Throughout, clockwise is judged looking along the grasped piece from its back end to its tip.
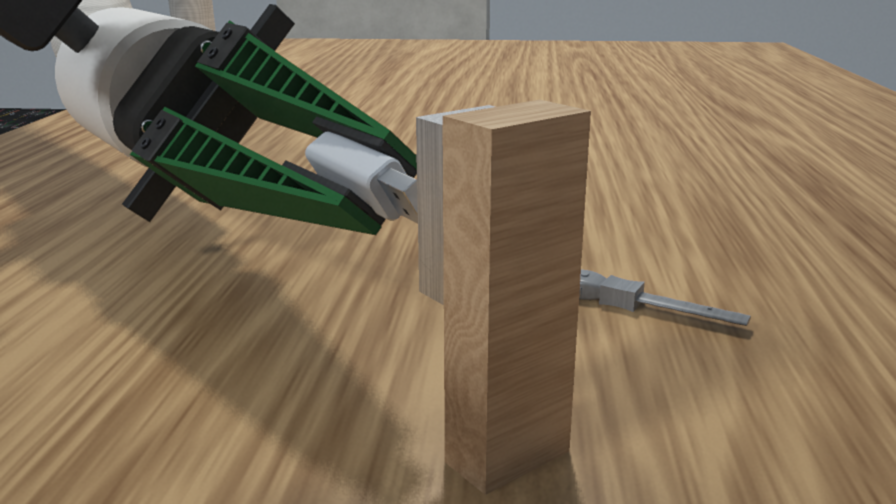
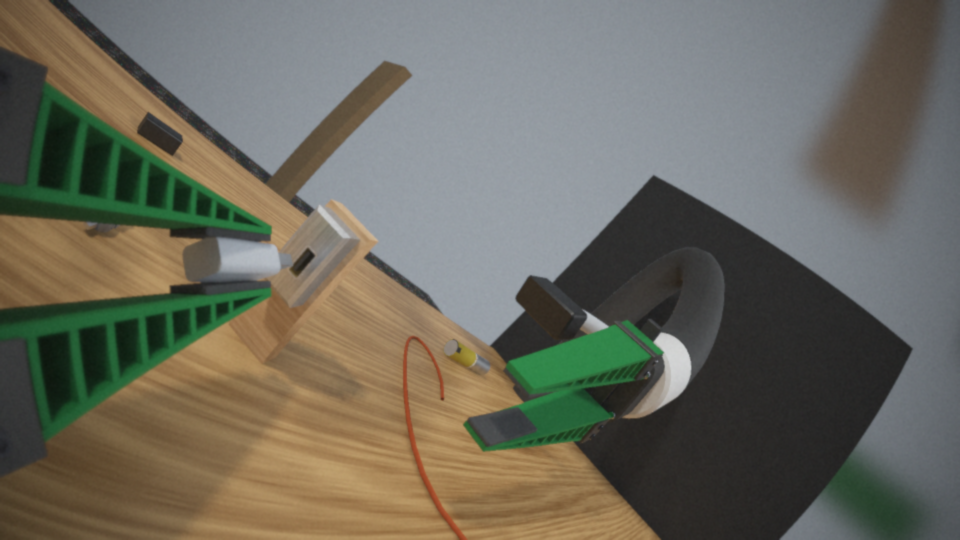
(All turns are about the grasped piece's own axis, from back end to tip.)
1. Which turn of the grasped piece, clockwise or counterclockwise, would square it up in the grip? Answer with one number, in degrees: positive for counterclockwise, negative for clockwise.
-15
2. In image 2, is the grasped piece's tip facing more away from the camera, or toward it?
away
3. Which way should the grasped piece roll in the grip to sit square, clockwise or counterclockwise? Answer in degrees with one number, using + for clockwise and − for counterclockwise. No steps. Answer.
15
